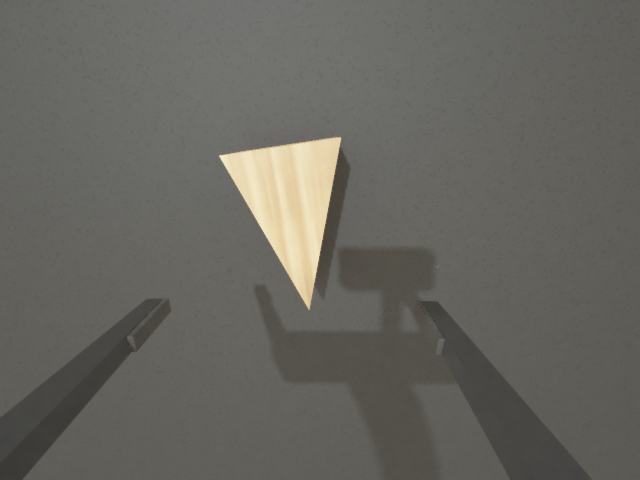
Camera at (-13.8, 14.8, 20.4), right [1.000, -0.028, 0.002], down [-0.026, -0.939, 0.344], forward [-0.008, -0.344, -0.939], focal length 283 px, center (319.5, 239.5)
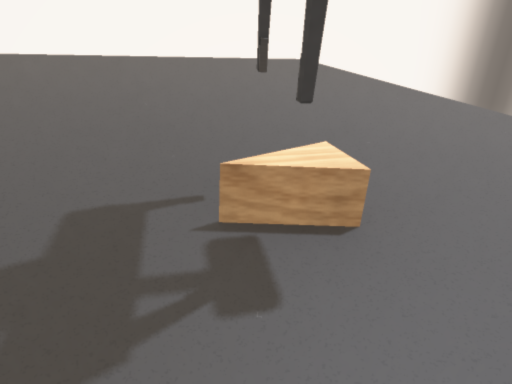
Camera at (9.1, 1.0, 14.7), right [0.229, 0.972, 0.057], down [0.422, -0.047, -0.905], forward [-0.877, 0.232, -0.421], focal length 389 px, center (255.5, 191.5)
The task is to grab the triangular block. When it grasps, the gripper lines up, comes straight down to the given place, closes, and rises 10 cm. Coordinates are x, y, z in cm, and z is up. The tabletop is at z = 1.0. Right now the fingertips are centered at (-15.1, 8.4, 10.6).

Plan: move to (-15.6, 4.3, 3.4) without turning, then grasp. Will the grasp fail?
Yes.

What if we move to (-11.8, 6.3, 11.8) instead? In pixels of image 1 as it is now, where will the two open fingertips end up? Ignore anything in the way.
(250, 367) and (504, 369)

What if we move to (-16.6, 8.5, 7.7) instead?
(168, 272) and (366, 274)

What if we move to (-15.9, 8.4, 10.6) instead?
(151, 304) and (395, 306)

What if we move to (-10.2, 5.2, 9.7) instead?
(298, 349) and (506, 351)

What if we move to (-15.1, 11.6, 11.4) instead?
(138, 235) and (430, 238)

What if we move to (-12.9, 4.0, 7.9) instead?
(250, 346) and (431, 348)

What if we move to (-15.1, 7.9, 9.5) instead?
(183, 302) and (404, 304)

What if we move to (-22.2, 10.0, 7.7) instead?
(45, 245) and (249, 247)
